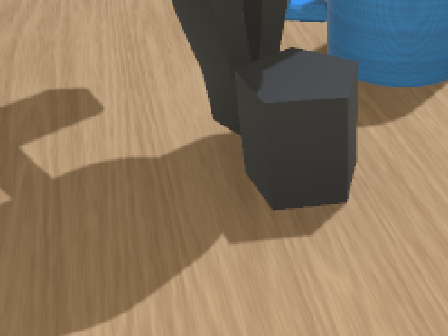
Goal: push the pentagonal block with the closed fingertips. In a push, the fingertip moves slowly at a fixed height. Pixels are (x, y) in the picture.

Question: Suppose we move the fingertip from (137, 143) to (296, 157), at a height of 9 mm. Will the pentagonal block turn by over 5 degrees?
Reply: No.
